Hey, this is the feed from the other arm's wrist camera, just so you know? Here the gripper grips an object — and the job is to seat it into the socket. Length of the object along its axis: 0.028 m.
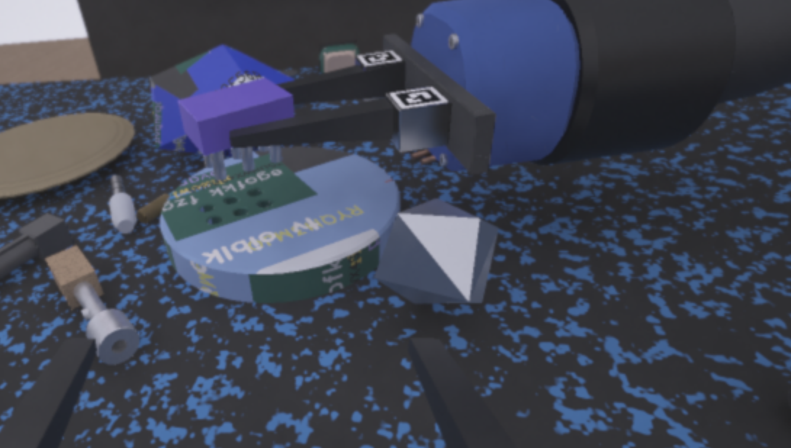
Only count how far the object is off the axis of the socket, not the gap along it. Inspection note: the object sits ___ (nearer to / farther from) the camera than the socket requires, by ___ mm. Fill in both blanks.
Nearer to, 11.5 mm
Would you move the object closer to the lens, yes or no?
No
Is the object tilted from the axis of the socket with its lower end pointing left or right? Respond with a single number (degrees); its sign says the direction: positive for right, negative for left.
0
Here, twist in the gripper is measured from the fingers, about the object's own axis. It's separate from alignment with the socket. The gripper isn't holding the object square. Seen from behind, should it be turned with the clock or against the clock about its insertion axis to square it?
It should be turned with the clock.
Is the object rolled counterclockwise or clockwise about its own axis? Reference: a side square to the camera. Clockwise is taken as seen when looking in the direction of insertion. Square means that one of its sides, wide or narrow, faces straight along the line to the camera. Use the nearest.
Counterclockwise
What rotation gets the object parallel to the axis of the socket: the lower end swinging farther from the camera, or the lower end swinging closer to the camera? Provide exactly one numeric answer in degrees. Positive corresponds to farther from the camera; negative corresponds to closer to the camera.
-2
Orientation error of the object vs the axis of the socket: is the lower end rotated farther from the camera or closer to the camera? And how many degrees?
Farther, 2 deg
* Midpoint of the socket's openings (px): (235, 205)
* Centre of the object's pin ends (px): (243, 162)
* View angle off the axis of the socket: 60 deg
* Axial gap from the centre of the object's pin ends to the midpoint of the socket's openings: 25.8 mm
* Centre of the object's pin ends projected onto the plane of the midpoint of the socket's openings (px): (251, 215)
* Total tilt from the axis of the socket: 2 deg
